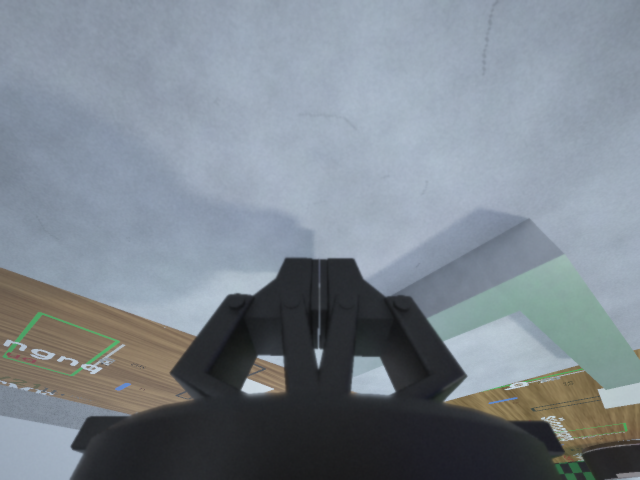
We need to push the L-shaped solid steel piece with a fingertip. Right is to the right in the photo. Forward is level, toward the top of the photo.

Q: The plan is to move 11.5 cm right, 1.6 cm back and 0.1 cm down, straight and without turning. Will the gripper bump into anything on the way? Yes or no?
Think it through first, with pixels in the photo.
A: Path of the gripper's tip: [319, 280] to [603, 304]
Height above the table: 1.2 cm to 1.1 cm
After 2.5 cm, a finger hits the L-shaped solid steel piece at [427, 317].
Answer: Yes

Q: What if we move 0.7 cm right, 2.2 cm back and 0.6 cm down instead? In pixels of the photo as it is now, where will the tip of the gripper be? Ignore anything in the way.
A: [335, 301]

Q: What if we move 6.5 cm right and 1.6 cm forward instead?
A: [522, 249]

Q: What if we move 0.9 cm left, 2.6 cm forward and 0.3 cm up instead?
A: [286, 231]

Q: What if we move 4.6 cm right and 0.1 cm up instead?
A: [447, 283]

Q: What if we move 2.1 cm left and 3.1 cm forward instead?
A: [246, 208]

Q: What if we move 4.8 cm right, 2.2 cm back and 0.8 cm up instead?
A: [440, 331]
